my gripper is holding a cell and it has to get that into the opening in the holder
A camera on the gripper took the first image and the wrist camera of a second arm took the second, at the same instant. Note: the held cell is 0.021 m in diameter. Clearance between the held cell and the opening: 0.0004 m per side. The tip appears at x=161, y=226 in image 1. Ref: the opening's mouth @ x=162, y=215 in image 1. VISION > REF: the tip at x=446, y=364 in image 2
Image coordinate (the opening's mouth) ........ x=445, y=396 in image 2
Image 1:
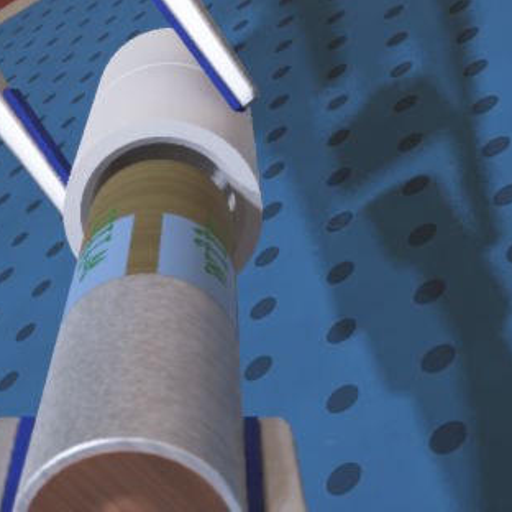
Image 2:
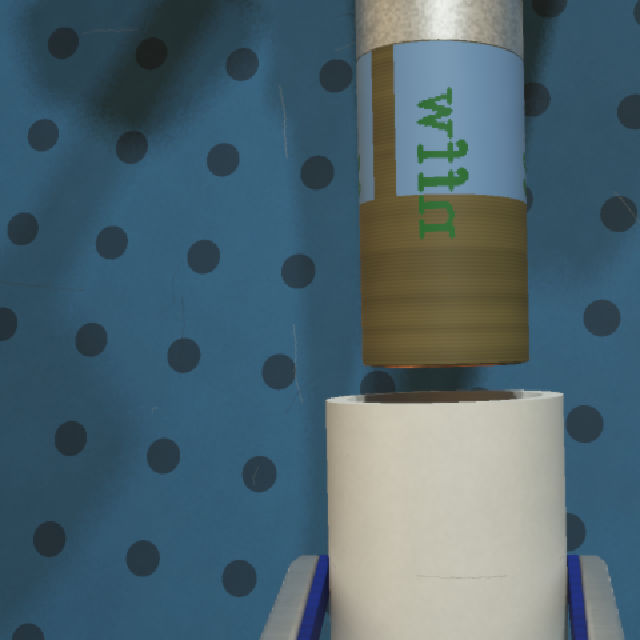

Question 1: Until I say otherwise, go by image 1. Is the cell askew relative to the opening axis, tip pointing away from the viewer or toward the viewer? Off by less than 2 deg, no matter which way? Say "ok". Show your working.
If it were straight, the cell would be seen about 23° from end-on
It's seen about 23° from end-on
Its back end leans 23 - 23 = 0°
So: ok
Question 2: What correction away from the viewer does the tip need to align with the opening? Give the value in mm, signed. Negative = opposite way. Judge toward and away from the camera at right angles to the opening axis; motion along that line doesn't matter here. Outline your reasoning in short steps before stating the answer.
Image 1: tip at x=161, y=226, opening at x=162, y=215
Image 2: tip at x=446, y=364, opening at x=445, y=396
Let g be the gap along the axis, d the offset away from image 1's camera, and s the offset to the right in image 1
s ≈ -0.1 mm
In image 1 it looks 1.7 mm out along the axis: 0.39 g + 0.92 d = 1.7
In image 2 it looks 4.0 mm out along the axis: 1.0 g + 0.04 d + 0.04 s = 4.0
Solving: g = 4.0 mm, d = 0.2 mm
So: -0.2
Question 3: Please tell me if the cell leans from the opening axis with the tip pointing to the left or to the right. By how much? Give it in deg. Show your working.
Tip at x=161, y=226
50 mm back along its center line: x=141, y=418
If it were straight, that would be at x=142, y=418
The difference has a component of 1.5 px to the left
At about 9.66 px/mm, that's 1.5 / 9.66 = 0.2 mm
Its back end leans asin(0.2 / 50) = 0° that way
So: 0 deg
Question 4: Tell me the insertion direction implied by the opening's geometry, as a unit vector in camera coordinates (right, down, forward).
[0.01, -0.29, 0.96]
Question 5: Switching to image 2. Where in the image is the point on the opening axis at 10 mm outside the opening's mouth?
x=443, y=317
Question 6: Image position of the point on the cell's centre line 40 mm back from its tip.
x=440, y=47
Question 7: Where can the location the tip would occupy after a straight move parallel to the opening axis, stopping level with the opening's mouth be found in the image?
x=447, y=396
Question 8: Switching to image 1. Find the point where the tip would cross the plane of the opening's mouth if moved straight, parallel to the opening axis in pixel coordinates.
x=162, y=216
